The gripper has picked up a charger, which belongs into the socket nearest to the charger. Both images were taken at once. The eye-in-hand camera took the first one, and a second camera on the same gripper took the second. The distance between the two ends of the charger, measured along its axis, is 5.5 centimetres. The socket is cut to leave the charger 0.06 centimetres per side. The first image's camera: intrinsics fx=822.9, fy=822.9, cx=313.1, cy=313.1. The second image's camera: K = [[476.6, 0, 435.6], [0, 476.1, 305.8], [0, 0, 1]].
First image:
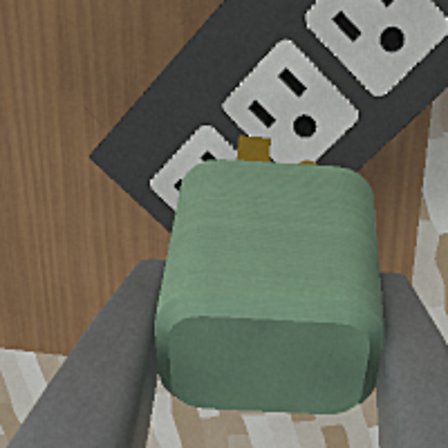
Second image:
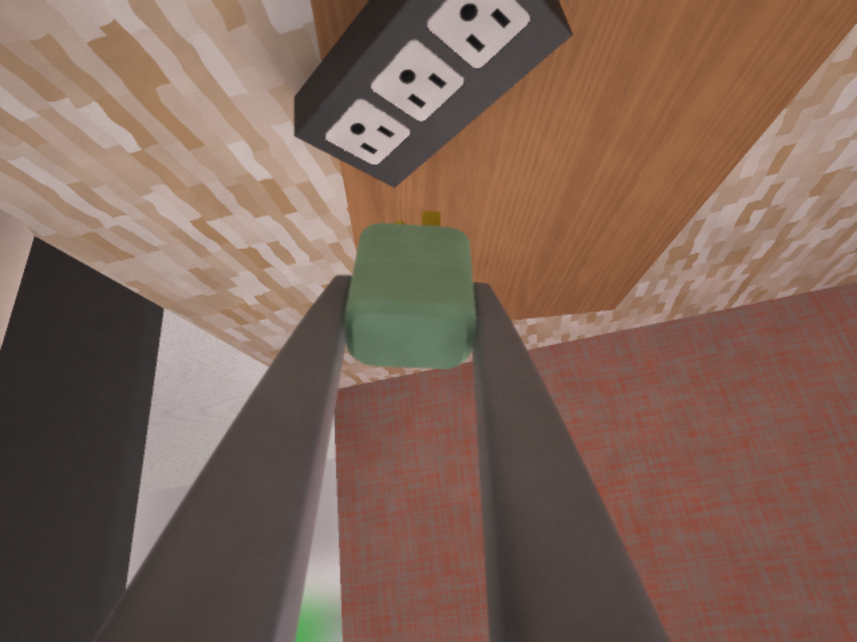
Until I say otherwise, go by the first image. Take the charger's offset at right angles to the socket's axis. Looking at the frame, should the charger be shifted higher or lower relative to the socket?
Lower

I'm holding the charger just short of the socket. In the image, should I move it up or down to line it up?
down

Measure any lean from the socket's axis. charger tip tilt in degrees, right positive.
-7

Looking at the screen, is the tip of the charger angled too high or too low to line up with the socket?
Too high

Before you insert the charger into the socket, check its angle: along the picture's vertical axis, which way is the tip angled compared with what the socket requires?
Up

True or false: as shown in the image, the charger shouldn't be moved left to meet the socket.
False

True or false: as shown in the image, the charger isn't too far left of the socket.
True

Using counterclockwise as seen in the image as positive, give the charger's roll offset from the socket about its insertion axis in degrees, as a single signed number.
39
